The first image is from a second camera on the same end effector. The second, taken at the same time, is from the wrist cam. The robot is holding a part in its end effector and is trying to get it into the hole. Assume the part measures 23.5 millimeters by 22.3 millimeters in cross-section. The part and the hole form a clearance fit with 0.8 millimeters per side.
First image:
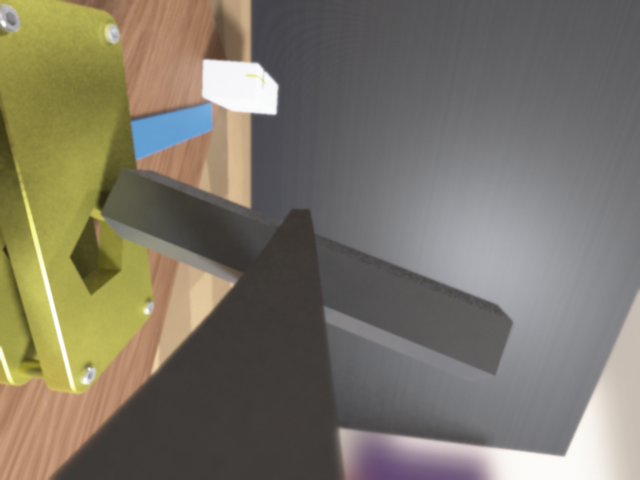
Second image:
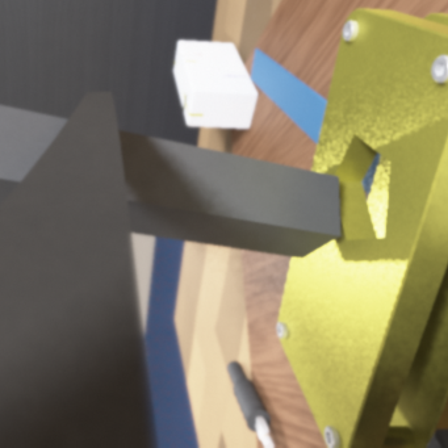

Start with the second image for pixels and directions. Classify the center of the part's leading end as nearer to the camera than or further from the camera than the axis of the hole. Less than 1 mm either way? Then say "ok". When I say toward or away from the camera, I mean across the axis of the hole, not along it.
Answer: further
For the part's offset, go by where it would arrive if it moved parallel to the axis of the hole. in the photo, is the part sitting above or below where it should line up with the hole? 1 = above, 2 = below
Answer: 2
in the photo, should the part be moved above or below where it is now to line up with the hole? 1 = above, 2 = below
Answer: 1
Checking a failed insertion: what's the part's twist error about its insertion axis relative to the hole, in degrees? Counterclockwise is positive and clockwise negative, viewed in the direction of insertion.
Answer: 22°
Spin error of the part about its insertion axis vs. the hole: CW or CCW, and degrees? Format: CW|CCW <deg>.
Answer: CCW 22
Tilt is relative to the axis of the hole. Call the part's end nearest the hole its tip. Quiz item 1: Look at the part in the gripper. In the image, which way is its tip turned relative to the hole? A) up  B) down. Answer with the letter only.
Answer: B
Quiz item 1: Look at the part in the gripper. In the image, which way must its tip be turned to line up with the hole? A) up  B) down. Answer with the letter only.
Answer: A
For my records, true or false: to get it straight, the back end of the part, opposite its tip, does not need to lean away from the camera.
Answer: False
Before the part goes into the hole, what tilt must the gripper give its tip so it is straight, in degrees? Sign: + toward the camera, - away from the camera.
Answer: +14°
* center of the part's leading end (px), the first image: (127, 199)
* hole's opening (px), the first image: (101, 250)
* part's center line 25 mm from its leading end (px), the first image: (199, 228)
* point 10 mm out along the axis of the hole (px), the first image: (134, 254)
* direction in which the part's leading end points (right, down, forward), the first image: [-0.93, -0.36, 0.10]
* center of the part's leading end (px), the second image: (314, 211)
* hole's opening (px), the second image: (359, 190)
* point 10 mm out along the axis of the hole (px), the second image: (317, 189)
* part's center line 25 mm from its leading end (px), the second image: (229, 196)
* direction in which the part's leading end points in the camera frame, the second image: [0.94, 0.20, 0.29]
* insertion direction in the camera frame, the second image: [1.00, 0.04, 0.08]
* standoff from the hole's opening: 3.2 mm
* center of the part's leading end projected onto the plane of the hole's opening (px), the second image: (326, 212)
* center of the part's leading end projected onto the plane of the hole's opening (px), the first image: (117, 198)
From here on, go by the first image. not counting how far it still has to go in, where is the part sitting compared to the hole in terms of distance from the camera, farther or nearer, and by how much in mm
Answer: farther, 5.3 mm
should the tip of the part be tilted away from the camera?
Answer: no
